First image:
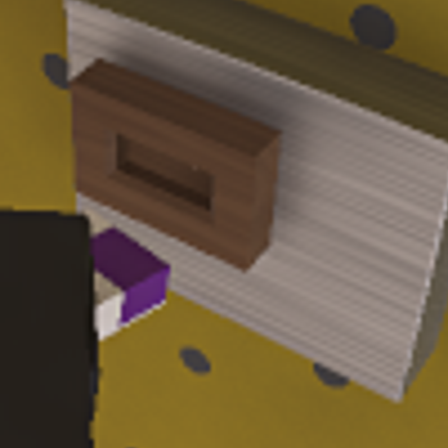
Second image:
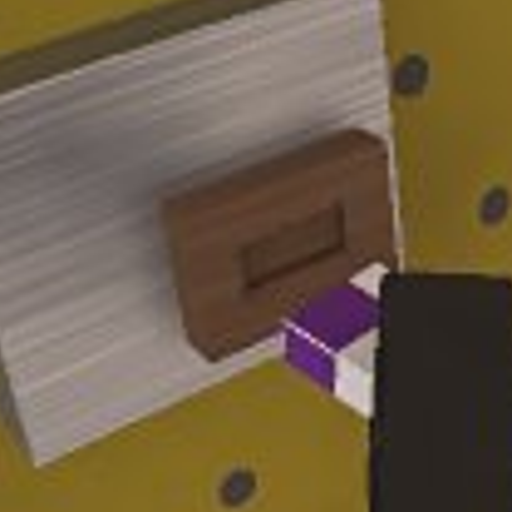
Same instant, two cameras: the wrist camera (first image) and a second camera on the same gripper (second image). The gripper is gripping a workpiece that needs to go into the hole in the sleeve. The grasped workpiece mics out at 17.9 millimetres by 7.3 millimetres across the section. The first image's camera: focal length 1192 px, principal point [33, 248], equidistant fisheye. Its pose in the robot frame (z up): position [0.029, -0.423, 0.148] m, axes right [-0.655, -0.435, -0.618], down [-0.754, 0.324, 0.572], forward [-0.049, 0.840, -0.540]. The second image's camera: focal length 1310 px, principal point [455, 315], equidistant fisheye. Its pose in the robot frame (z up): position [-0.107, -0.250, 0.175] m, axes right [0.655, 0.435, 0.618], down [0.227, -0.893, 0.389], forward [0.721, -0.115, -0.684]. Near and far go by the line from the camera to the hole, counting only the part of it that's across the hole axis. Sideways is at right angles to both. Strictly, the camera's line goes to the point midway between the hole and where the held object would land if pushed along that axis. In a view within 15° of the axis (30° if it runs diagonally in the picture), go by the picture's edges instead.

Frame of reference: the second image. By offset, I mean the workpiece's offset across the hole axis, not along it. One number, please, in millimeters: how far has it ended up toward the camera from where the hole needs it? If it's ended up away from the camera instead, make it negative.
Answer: +3.9 mm
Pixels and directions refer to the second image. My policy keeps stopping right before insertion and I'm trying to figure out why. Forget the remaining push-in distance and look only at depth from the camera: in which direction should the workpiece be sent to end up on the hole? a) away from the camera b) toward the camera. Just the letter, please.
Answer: a
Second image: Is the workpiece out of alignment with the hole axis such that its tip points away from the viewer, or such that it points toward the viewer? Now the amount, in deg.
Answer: Toward, 14°
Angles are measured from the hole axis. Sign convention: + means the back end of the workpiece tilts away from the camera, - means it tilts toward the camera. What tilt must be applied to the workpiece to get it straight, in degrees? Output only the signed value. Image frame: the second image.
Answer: -14
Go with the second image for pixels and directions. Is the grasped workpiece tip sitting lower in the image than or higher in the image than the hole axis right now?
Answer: Lower
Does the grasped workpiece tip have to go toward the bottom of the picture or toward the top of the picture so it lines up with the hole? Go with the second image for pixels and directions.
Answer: Up
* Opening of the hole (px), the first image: [158, 176]
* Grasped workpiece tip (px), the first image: [126, 254]
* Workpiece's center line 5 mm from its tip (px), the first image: [102, 266]
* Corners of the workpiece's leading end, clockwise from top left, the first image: [88, 206], [171, 265], [165, 302], [84, 243]
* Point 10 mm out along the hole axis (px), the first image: [123, 210]
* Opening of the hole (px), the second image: [299, 251]
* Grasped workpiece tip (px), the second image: [330, 310]
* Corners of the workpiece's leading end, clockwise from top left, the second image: [282, 318], [376, 262], [375, 303], [284, 361]
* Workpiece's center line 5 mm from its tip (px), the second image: [356, 327]
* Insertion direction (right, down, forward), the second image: [-0.62, -0.39, 0.68]
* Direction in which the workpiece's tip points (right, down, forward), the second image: [-0.75, -0.44, 0.49]
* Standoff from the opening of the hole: 17.6 mm
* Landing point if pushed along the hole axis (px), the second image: [265, 264]
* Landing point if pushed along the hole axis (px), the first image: [189, 191]
